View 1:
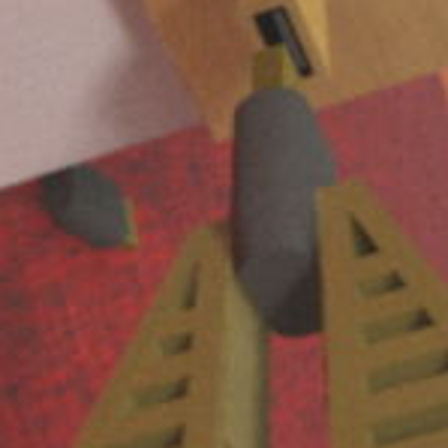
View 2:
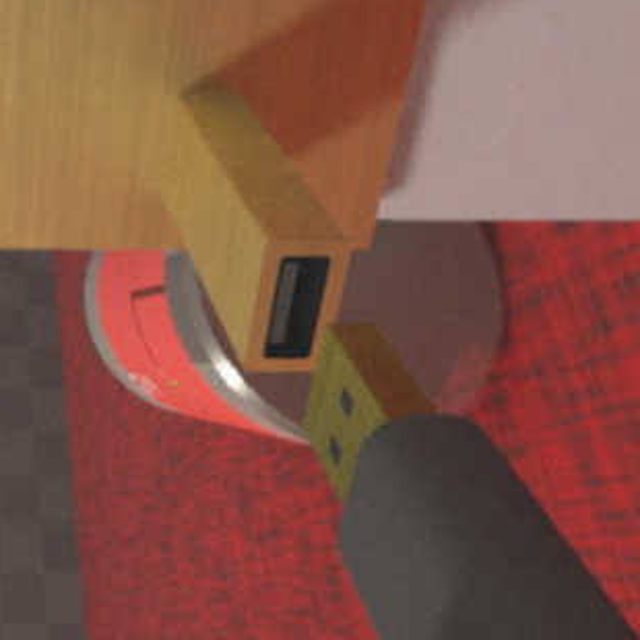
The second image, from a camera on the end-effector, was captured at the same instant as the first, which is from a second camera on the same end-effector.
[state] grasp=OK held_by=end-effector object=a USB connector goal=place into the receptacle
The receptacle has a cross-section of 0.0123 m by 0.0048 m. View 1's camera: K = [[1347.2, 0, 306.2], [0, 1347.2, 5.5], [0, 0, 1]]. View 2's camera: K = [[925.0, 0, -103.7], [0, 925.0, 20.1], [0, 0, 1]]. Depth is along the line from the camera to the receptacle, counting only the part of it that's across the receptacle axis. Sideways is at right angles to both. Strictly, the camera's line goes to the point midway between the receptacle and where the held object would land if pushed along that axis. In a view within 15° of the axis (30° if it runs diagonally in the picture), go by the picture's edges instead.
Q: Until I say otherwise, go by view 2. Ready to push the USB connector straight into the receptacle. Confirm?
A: Yes. It's lined up and straight, so guide it straight in.

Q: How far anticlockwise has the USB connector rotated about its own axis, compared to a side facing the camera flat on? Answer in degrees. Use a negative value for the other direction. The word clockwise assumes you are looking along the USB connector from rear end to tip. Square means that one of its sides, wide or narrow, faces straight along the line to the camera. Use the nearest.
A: -33
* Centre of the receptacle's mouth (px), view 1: x=283, y=45
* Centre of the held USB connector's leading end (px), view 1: x=283, y=83
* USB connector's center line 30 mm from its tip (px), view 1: x=287, y=237
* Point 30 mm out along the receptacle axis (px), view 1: x=288, y=186
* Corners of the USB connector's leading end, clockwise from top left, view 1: x=250, y=53, x=283, y=42, x=316, y=112, x=284, y=123
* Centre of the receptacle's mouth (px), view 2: x=296, y=308
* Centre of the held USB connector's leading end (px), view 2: x=337, y=375
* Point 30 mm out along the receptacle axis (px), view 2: x=472, y=606
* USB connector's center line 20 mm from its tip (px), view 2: x=466, y=590
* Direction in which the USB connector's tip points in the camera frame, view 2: [0.00, -0.38, 0.93]
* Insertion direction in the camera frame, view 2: [0.00, -0.38, 0.93]
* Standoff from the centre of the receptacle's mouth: 8.9 mm
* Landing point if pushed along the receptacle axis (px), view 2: x=297, y=308
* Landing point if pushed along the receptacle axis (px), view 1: x=282, y=45
